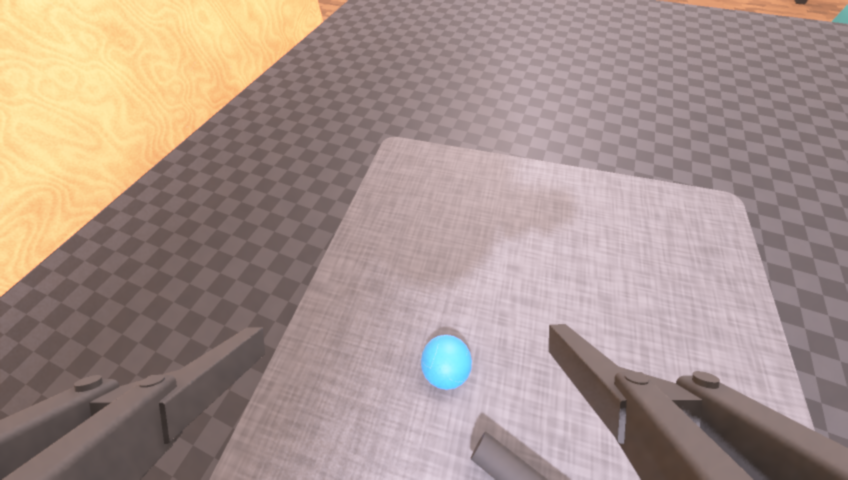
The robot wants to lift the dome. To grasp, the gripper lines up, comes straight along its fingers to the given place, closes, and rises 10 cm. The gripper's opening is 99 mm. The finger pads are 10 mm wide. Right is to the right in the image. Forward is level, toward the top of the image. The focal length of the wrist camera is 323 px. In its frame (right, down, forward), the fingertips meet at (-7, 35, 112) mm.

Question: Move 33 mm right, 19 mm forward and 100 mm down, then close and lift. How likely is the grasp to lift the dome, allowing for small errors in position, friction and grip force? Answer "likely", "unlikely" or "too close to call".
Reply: likely

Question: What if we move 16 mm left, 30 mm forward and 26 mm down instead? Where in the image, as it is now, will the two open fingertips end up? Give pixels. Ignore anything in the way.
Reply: (272, 293) and (483, 290)
